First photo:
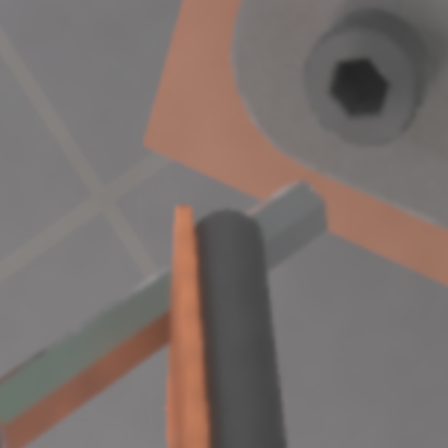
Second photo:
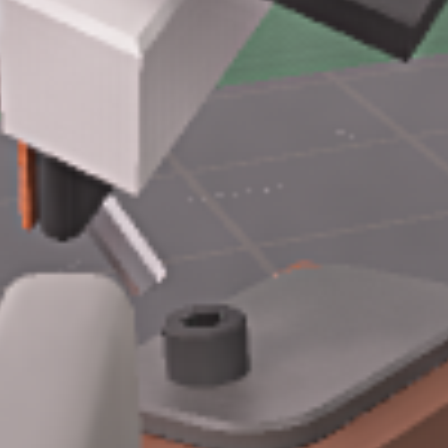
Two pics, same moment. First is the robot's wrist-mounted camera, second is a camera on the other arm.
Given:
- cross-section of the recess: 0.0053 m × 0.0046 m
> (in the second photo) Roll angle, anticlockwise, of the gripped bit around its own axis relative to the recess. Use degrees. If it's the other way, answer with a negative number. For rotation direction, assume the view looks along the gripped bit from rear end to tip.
18
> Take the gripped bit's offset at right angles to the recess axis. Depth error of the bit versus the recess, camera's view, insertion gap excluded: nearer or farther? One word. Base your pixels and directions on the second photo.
nearer
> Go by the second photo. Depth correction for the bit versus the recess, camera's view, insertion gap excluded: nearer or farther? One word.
farther
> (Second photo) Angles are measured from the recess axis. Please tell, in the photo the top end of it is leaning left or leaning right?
left
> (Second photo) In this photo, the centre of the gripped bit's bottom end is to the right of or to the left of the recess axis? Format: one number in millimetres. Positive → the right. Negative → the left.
-5.7
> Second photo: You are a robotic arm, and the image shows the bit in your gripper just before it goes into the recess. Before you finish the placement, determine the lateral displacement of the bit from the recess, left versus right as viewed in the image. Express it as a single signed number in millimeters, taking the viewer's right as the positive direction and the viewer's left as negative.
-5.7 mm
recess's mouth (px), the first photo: (359,87)
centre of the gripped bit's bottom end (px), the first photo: (309,205)
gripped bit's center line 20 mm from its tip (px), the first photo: (132,328)
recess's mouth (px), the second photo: (203,318)
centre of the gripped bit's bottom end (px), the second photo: (151,285)
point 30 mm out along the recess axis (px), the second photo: (180,71)
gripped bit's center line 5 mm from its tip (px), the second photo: (126,250)
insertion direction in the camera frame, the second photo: [0.05, 0.92, 0.39]
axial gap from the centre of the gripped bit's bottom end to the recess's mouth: 7.0 mm
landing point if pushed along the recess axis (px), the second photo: (156,341)
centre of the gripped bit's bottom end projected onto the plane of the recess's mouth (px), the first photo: (329,175)
